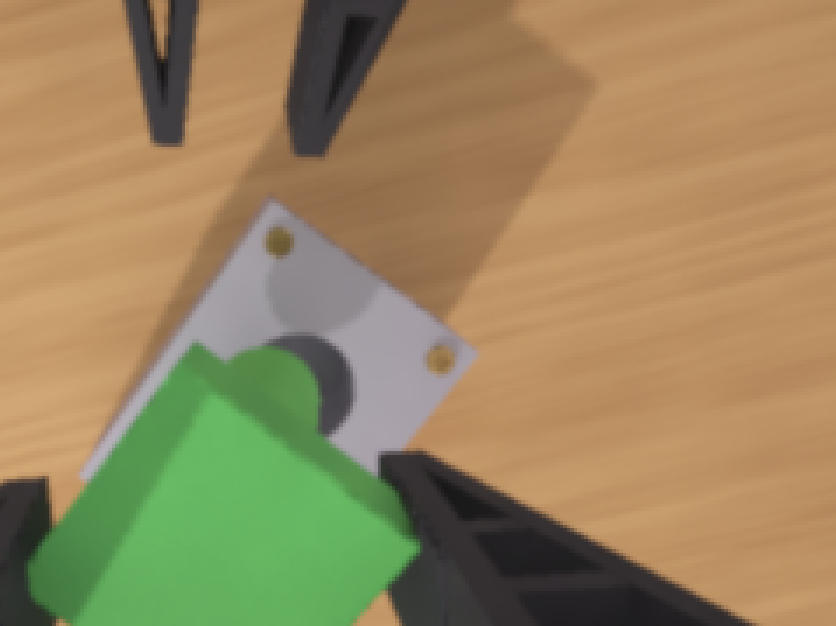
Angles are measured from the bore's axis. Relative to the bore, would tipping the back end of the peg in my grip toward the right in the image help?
Yes
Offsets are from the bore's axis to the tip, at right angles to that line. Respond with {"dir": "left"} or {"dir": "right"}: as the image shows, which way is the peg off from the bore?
{"dir": "left"}
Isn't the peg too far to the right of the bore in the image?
No
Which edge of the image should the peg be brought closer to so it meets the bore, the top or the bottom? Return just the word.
bottom
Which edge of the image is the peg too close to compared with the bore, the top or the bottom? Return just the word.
top
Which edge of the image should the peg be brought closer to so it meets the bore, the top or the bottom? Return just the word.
bottom
